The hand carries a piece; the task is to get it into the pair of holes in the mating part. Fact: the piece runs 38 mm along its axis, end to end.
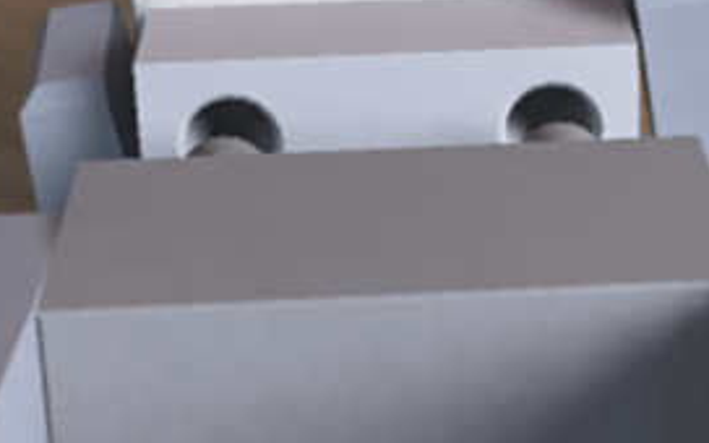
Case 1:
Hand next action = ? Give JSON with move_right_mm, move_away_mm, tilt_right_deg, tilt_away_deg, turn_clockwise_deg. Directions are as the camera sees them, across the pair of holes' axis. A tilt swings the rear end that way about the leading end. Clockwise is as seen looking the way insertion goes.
{"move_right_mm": 0.0, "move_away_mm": 0.0, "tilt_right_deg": 0, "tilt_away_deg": 0, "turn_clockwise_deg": 0}
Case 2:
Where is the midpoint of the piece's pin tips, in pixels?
(392, 170)
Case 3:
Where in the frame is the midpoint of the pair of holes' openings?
(391, 137)
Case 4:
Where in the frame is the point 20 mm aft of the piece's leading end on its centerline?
(397, 278)
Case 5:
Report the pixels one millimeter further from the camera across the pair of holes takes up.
11.6
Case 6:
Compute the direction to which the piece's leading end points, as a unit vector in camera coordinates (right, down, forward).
[-0.08, -0.35, 0.93]
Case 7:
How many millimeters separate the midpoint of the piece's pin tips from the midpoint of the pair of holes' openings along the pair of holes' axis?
7.1 mm
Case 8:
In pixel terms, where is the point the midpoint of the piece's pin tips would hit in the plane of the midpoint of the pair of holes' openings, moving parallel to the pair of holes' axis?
(391, 137)
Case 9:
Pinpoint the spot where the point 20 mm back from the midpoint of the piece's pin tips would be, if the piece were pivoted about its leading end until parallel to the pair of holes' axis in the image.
(397, 278)
